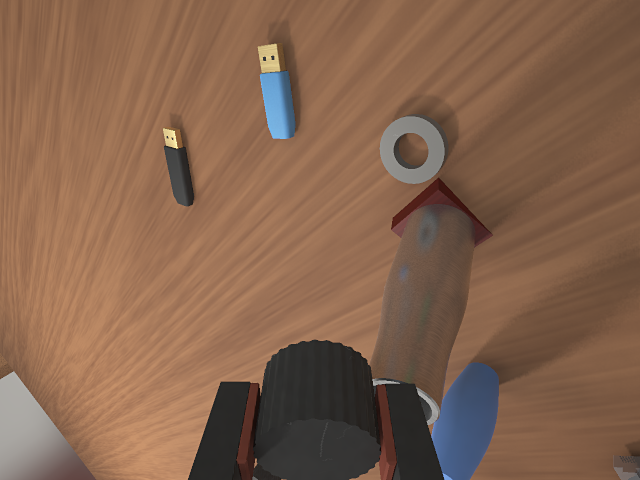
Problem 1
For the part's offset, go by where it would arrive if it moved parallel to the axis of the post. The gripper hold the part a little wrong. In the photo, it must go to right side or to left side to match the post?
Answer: Right side
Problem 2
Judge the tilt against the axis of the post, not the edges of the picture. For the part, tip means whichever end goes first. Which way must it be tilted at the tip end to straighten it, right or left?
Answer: right
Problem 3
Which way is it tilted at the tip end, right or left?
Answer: left
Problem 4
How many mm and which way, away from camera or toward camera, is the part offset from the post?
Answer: 11.0 mm toward the camera.
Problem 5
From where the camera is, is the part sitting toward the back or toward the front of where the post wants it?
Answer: front
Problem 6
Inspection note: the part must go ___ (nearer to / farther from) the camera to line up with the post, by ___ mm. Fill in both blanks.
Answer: Farther from, 11.0 mm
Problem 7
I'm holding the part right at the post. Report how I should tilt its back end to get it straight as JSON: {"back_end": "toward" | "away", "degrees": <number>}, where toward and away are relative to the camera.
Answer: {"back_end": "away", "degrees": 8}
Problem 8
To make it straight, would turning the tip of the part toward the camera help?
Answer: Yes
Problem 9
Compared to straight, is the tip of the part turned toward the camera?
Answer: No
